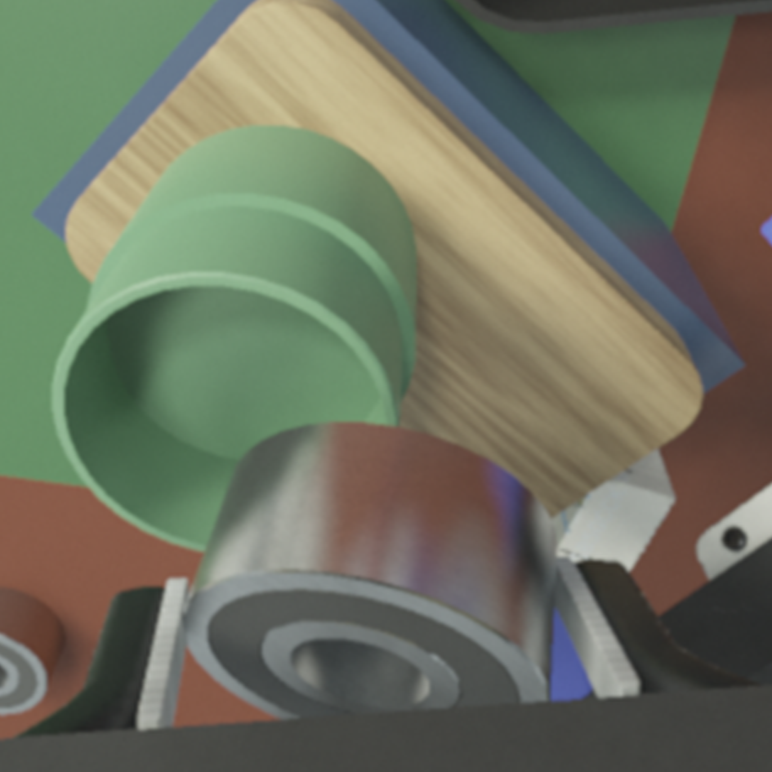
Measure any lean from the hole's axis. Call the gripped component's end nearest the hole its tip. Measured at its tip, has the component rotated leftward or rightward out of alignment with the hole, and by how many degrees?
Rightward, 6°
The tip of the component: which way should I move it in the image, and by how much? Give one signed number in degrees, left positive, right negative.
6°
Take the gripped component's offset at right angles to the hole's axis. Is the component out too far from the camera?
Yes
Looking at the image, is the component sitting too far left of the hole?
No
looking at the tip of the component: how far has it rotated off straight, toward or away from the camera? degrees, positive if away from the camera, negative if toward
-16°
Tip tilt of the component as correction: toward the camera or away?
As correction, the tip should be tilted 16° away from the camera.
